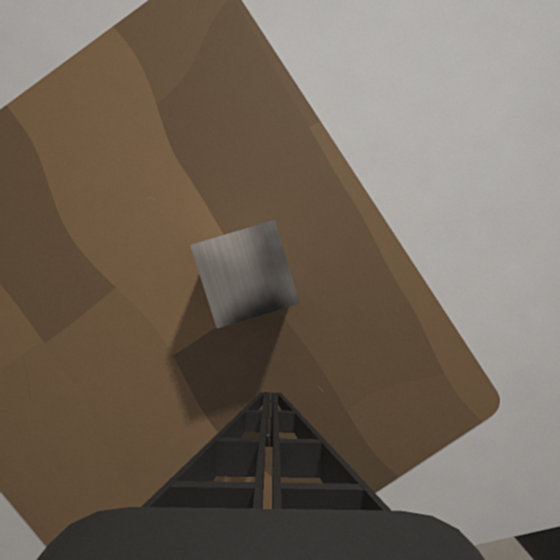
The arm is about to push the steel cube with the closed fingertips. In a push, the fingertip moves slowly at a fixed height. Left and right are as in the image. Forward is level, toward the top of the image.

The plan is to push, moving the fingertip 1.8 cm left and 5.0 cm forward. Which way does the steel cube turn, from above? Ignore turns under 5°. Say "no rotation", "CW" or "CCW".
CW
